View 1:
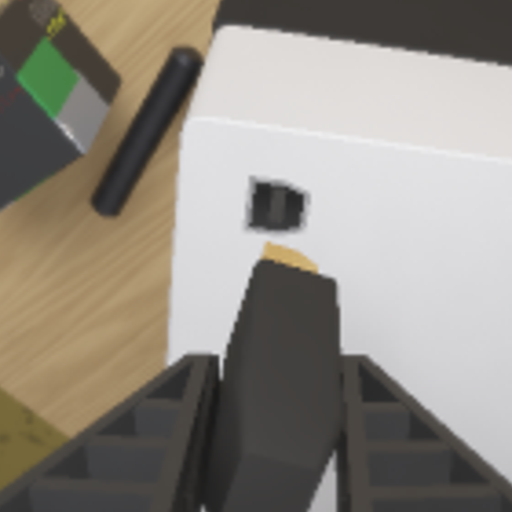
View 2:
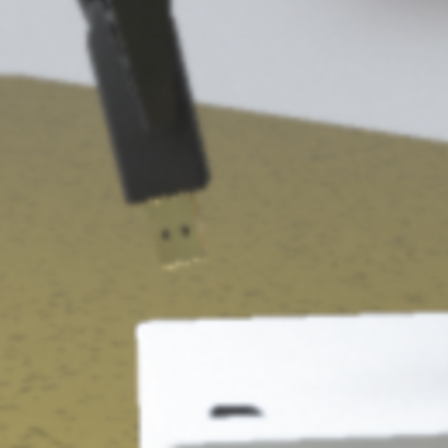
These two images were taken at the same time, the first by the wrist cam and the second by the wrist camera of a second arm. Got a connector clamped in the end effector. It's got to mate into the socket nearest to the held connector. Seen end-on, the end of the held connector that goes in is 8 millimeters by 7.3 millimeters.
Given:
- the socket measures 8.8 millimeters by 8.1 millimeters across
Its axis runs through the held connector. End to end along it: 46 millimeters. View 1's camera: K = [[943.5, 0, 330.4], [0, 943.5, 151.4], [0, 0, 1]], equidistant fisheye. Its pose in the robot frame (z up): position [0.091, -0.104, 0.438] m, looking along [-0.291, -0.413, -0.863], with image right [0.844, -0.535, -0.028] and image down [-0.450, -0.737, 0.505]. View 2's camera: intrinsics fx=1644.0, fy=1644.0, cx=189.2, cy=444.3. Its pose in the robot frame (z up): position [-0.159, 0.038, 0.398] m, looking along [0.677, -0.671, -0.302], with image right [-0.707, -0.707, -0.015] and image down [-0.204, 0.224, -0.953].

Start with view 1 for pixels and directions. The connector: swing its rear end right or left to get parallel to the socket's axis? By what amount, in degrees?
left, 1°
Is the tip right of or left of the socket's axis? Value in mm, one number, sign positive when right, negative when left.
2.1
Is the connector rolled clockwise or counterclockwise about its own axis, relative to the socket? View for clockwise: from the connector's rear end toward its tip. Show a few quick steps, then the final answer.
Across its tip, its midline runs from x=256, y=267 to x=310, y=283
Matched to the socket, that would run from x=255, y=271 to x=312, y=278
So it's rolled about 10° clockwise
Answer: clockwise
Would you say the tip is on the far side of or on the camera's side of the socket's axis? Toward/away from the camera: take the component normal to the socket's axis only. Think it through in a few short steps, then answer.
View 1: tip at x=284, y=275, socket at x=277, y=208
View 2: tip at x=185, y=259, socket at x=235, y=411
Let g be the gap along the axis, d the offset away from view 1's camera, and s the offset to the right in view 1
s ≈ 2.1 mm
In view 1 it looks 8.5 mm out along the axis: 0.56 g + 0.83 d - 0.01 s = 8.5
In view 2 it looks 26.7 mm out along the axis: 0.96 g + 0.03 d + 0.28 s = 26.7
Solving: g = 27.5 mm, d = -8.3 mm
Answer: camera's side
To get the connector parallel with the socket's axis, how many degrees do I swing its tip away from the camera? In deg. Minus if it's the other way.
-12
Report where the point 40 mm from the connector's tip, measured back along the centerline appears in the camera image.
x=269, y=463
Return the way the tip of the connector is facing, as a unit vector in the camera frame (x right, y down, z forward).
[-0.01, -0.31, 0.95]
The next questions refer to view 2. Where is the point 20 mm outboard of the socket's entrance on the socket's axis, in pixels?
x=234, y=302
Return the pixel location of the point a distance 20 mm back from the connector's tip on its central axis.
x=158, y=148
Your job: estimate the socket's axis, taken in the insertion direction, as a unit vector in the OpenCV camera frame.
[0.02, 0.95, 0.30]
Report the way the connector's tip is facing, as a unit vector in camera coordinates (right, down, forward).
[0.23, 0.93, 0.30]
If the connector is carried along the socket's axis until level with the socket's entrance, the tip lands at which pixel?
x=187, y=409
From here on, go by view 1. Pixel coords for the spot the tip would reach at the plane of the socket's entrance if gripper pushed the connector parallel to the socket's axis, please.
x=296, y=165
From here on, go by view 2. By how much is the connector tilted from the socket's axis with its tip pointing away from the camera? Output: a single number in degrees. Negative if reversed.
1
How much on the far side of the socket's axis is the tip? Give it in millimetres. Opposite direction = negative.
1.3
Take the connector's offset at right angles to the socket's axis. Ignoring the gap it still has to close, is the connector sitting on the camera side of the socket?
No
